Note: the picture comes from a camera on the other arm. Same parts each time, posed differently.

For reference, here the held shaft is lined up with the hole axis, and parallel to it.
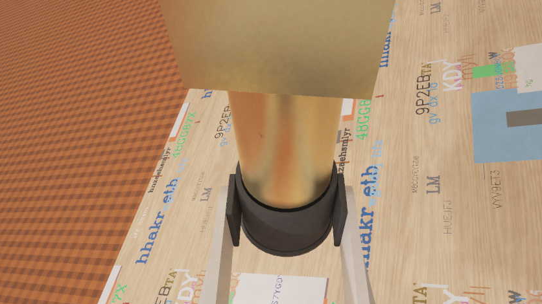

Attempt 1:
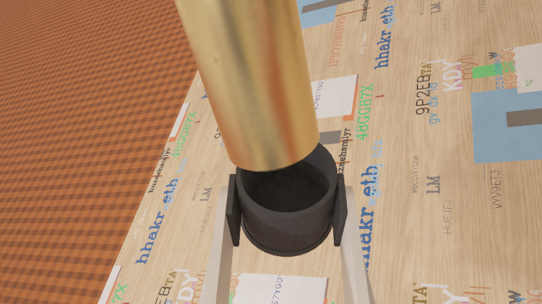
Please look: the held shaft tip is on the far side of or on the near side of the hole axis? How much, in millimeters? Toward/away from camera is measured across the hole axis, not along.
Far side, 3.7 mm

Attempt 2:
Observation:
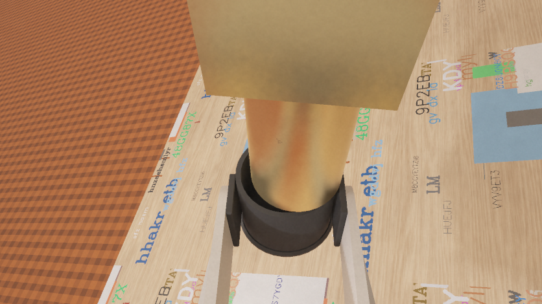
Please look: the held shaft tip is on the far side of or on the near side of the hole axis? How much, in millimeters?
Near side, 1.1 mm

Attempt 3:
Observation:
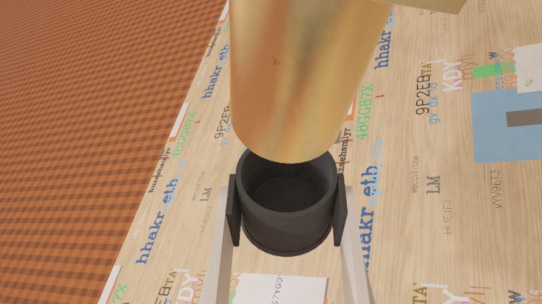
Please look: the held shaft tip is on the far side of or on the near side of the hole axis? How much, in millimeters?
Near side, 2.4 mm
